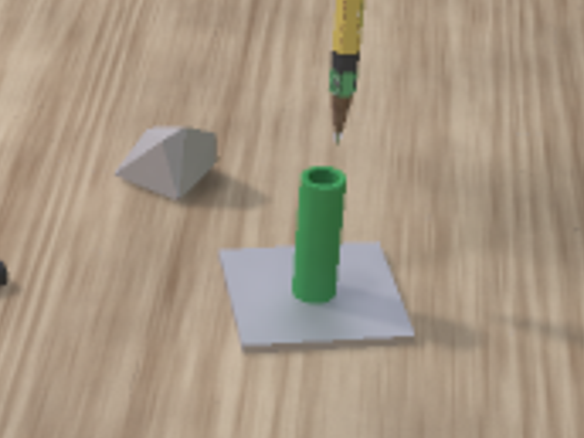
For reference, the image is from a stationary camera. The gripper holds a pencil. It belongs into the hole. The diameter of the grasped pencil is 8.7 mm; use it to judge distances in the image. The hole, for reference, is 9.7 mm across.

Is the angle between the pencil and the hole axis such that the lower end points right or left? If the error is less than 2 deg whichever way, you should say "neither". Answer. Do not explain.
neither
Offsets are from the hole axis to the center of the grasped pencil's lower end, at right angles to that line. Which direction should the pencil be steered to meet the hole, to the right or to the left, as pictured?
It should be steered to the left.
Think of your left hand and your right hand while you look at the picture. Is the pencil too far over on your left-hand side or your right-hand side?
It's too far over on the right-hand side.
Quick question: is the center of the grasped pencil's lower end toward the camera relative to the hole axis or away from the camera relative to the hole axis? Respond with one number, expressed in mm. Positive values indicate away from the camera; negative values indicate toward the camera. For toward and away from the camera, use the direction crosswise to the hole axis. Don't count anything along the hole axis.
14
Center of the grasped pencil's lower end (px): [337, 145]
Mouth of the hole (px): [323, 176]
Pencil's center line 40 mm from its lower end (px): [348, 26]
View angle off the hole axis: 60 deg
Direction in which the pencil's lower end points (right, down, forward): [-0.02, 0.75, 0.66]
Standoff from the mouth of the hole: 3 mm
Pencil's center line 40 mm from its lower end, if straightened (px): [348, 26]
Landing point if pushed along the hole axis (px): [336, 154]
